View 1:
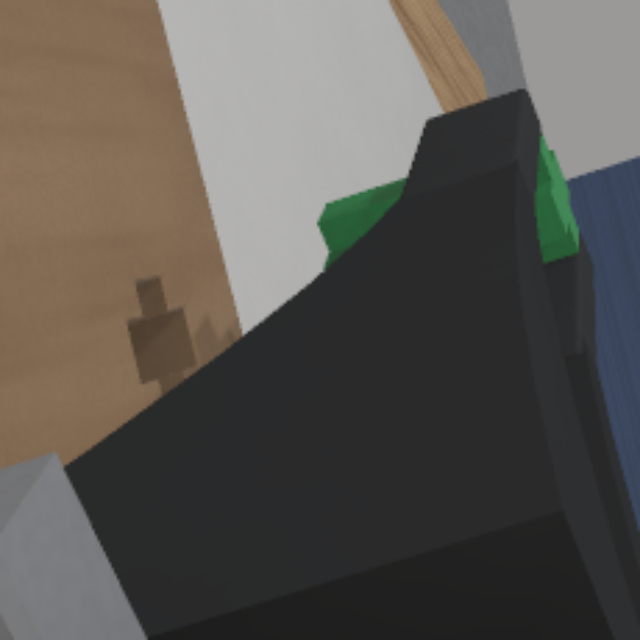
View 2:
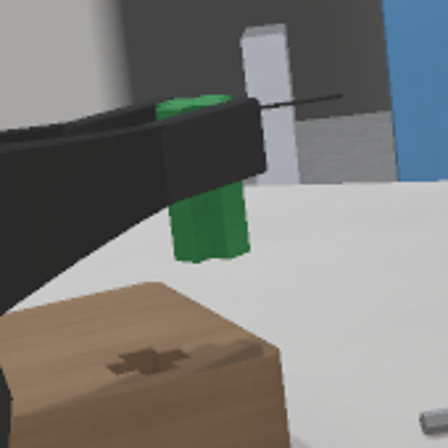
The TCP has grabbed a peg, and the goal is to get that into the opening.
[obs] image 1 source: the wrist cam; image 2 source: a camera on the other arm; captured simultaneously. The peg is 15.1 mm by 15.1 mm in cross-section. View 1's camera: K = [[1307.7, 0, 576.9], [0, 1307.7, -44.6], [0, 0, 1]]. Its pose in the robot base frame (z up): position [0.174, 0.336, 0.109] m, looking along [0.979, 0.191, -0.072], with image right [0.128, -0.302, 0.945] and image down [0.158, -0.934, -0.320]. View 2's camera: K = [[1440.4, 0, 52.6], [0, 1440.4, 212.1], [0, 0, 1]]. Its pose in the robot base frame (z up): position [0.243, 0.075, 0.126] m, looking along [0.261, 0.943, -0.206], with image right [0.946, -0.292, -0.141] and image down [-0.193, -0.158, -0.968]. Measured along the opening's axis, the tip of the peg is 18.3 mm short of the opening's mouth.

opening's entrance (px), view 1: (165, 344)
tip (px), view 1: (342, 262)
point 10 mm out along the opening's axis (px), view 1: (241, 319)
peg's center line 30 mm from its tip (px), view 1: (552, 194)
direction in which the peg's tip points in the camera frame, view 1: [-0.94, 0.32, 0.07]
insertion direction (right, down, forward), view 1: [-0.94, 0.32, 0.07]
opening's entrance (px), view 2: (148, 360)
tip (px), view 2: (212, 252)
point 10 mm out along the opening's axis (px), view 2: (142, 313)
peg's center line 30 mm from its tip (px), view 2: (194, 107)
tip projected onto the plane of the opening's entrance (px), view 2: (222, 337)
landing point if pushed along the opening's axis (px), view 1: (216, 303)

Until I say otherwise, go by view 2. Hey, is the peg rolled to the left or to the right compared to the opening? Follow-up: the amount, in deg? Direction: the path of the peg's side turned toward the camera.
right, 23.0°

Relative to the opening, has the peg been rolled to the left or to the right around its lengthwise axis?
right

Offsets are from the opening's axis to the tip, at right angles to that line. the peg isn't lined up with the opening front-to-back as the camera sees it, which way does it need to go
forward, toward the camera

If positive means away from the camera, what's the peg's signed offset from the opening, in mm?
+9.1 mm

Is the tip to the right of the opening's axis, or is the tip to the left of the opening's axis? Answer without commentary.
right
